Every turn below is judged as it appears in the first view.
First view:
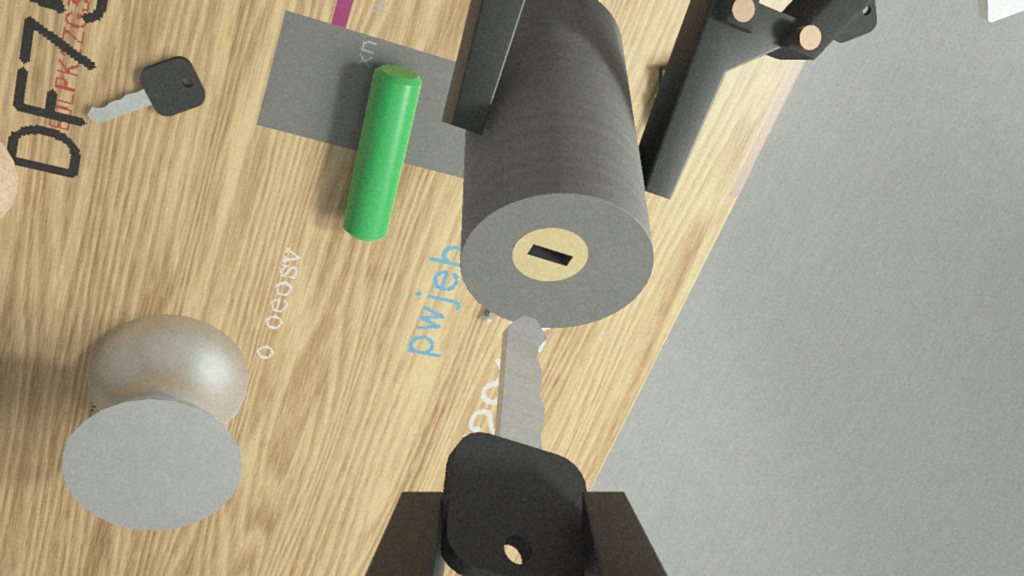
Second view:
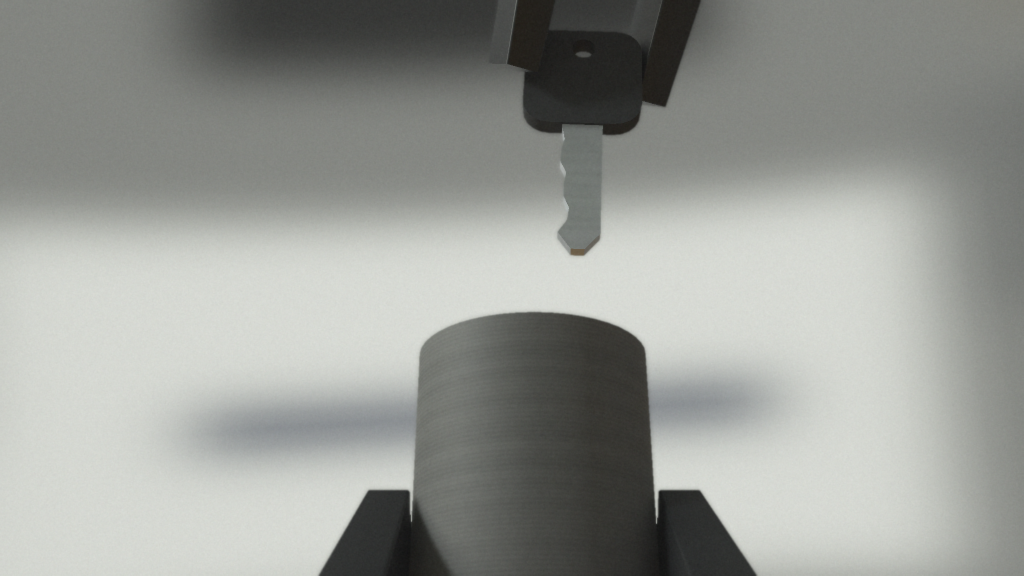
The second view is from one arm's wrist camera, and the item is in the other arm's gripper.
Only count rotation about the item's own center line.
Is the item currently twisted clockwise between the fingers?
yes
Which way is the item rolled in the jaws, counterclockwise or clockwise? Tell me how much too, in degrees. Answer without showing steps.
clockwise, 24.1°
